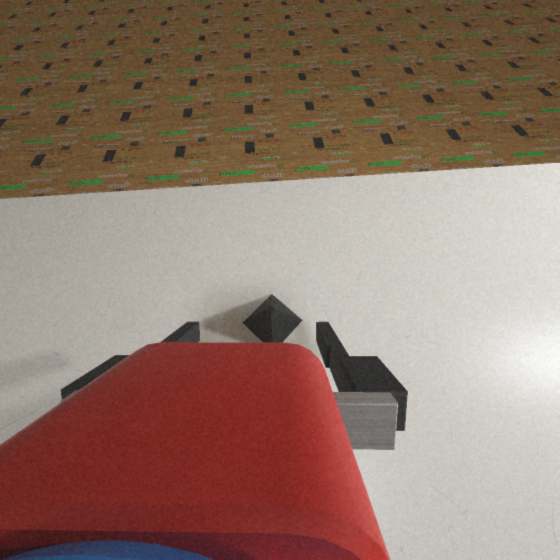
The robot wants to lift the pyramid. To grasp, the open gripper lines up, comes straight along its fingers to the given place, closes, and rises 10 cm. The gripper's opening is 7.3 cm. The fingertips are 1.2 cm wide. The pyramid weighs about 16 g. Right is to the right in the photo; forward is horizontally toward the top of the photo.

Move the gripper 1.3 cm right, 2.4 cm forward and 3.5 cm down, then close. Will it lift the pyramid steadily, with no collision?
No

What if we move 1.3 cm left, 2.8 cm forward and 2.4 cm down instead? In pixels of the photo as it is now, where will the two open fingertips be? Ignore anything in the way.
(199, 303) and (293, 303)

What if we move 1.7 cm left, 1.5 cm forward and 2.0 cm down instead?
(188, 318) and (287, 318)

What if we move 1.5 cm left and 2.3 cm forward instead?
(182, 297) and (290, 297)

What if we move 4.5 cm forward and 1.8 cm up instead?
(202, 254) and (314, 254)

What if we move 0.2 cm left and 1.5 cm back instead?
(192, 355) and (313, 355)

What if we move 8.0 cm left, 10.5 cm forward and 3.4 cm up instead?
(96, 172) and (197, 171)
